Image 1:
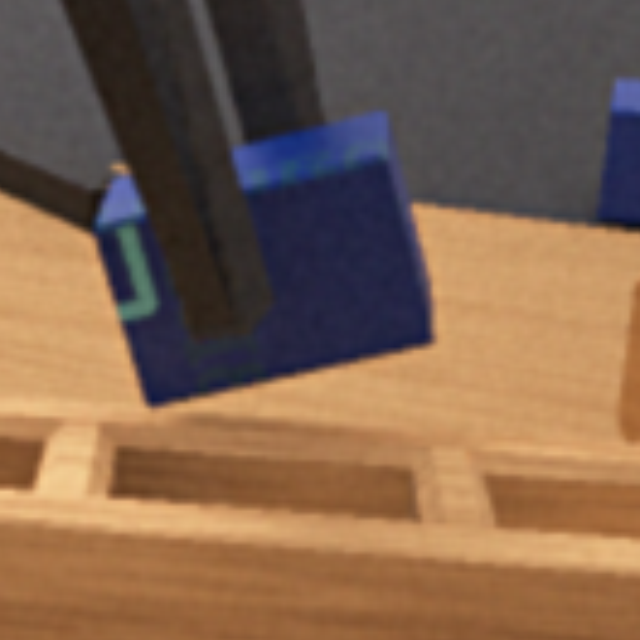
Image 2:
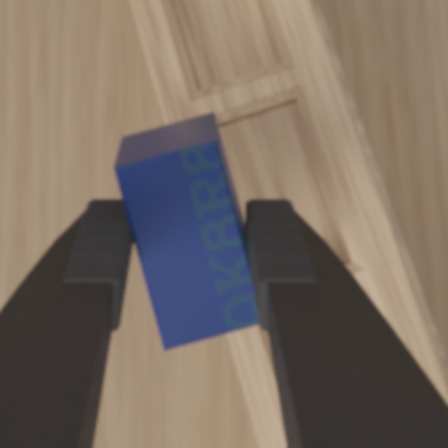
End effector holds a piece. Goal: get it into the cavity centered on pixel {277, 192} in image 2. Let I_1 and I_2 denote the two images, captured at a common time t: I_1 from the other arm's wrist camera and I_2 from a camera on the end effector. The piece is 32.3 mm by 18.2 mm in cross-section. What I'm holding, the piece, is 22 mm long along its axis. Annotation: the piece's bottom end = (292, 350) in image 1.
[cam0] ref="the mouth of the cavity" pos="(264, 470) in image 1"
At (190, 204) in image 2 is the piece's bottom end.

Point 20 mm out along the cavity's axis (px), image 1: (278, 291)
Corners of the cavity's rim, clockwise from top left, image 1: (116, 428), (414, 451), (425, 515), (105, 490)
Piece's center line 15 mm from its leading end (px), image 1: (257, 227)
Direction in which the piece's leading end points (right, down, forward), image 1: [0.30, 0.90, 0.30]
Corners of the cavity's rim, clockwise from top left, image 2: (207, 126), (295, 96), (351, 262), (258, 292)
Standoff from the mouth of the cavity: 8.5 mm
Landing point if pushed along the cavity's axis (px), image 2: (196, 204)
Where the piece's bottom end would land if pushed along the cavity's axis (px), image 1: (286, 420)
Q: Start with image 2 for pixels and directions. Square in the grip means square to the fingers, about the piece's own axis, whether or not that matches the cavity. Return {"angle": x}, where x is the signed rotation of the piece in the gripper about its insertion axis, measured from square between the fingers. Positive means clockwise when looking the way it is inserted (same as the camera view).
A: {"angle": -15.4}
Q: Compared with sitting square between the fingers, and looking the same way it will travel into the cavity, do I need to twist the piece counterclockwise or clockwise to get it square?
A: clockwise
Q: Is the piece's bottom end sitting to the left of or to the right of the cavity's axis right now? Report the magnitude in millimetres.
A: 16.2 mm left
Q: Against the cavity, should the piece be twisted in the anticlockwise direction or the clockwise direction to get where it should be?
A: anticlockwise
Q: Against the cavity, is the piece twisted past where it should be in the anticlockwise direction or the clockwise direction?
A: clockwise
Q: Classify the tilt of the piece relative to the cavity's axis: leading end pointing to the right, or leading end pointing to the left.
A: Left
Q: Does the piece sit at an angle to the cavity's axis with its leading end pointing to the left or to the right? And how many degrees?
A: 7.9 degrees left
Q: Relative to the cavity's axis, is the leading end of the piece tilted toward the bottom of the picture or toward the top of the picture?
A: Up
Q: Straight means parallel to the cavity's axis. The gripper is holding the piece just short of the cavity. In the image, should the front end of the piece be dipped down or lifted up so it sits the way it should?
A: down
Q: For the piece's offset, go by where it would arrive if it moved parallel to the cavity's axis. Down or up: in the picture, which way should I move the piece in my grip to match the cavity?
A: up
